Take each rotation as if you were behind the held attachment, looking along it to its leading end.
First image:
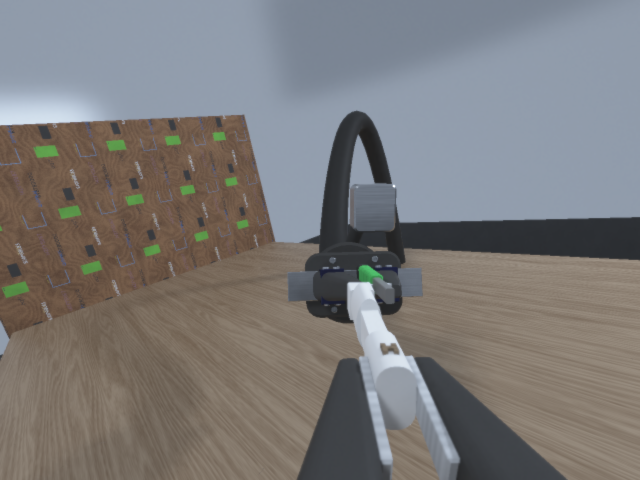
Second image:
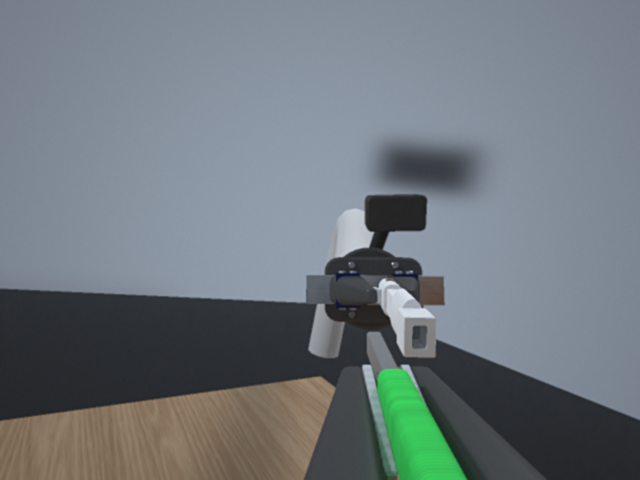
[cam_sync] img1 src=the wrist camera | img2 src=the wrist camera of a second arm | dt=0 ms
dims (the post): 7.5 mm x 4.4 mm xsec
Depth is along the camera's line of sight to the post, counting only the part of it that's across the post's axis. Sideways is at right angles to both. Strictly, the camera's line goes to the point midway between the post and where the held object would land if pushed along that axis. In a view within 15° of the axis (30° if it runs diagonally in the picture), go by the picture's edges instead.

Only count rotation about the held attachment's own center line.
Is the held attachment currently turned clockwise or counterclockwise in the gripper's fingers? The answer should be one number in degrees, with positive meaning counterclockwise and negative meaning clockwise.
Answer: 0
